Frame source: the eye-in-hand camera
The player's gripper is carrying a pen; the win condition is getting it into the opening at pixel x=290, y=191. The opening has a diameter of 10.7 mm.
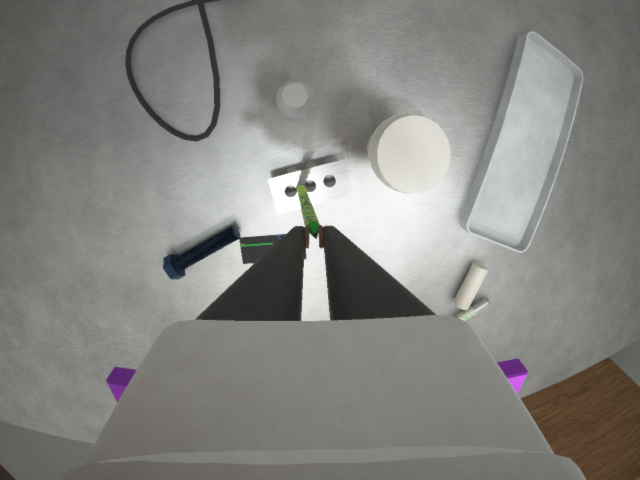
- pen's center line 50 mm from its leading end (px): [304, 198]
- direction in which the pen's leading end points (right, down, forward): [-0.11, -0.34, 0.93]
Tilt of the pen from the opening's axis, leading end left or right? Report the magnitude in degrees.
left, 2.2 deg
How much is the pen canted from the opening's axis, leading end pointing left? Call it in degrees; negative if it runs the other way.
2.2
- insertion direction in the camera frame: [-0.07, -0.33, 0.94]
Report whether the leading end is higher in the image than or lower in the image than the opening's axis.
higher
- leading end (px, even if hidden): [300, 186]
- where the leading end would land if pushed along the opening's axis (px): [300, 186]
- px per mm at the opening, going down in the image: 1.1
